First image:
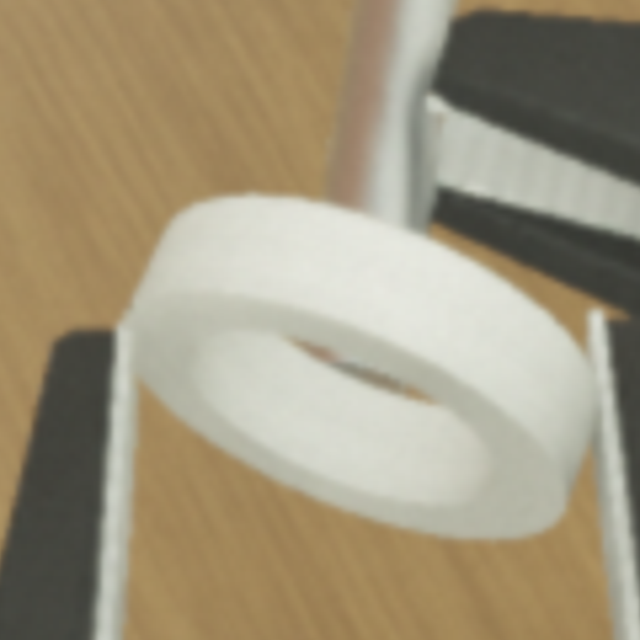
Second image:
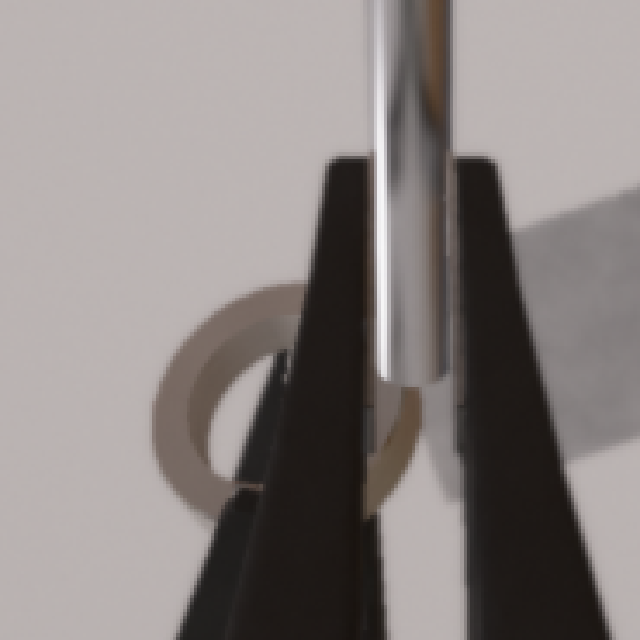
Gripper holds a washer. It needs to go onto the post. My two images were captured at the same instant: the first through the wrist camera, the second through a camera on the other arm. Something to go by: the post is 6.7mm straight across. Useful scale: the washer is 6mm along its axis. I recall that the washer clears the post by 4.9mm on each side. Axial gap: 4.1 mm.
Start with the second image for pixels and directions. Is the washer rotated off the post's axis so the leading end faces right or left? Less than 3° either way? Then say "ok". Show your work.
Leading end at (275, 397)
10 mm back along its center line: (310, 449)
If it were straight, that would be at (281, 474)
The difference has a component of 29.2 px right
At about 10.94 px/mm, that's 29.2 / 10.94 = 2.7 mm
Its rear end leans asin(2.7 / 10) = 16° that way, so its leading end points left
So: left

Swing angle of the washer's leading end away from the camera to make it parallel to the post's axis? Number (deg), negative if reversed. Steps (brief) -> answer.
Leading end at (275, 397)
10 mm back along its center line: (310, 449)
If it were straight, that would be at (281, 474)
The difference has a component of 17.9 px farther from the camera
At about 8.57 px/mm, that's 17.9 / 8.57 = 2.1 mm
Its rear end leans asin(2.1 / 10) = 12° that way, so its leading end points closer to the camera
So: +12
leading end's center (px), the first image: (380, 325)
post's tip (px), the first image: (347, 399)
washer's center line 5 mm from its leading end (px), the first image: (344, 410)
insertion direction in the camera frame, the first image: [0.11, -0.70, 0.71]
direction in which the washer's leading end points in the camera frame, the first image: [0.37, -0.79, 0.49]
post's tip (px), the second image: (414, 358)
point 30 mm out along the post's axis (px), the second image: (417, 581)
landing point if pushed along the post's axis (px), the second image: (273, 363)
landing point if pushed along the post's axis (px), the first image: (389, 263)
